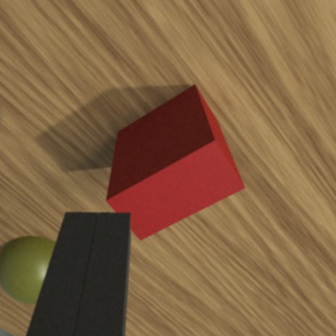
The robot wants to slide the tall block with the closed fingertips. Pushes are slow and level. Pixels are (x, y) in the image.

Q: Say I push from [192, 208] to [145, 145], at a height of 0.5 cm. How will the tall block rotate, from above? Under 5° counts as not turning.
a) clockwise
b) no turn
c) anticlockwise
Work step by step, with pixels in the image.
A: In the image, it goes mostly up.
The center of mass is at [170, 154]. Projected to the push's height, it's at [167, 129].
The push's line passes left of the center of mass.
Pushing up, left of the center of mass, turns it clockwise.
Answer: a
